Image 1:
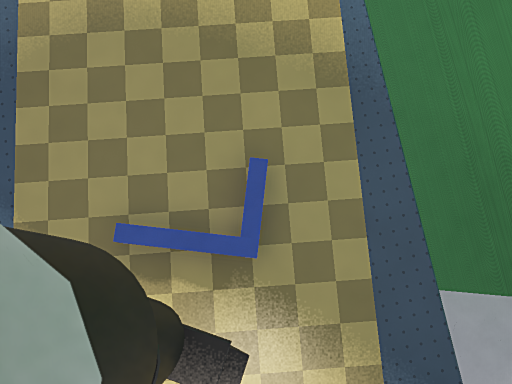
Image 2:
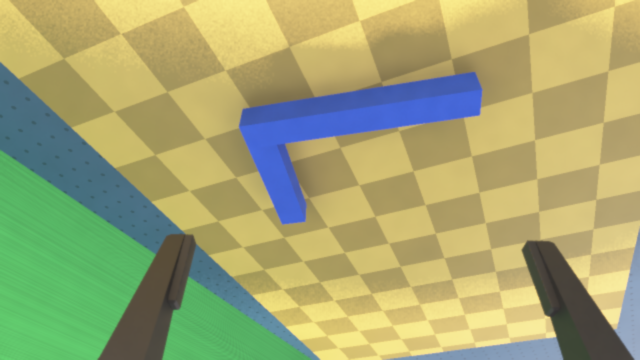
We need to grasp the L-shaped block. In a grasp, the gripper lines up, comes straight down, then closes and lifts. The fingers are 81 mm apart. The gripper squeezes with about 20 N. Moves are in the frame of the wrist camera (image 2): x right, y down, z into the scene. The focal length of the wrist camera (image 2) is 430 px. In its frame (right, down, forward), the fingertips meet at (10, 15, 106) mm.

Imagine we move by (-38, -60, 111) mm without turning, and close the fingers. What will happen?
A finger hits the L-shaped block on the way in.

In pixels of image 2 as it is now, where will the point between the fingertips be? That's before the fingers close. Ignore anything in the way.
(263, 90)
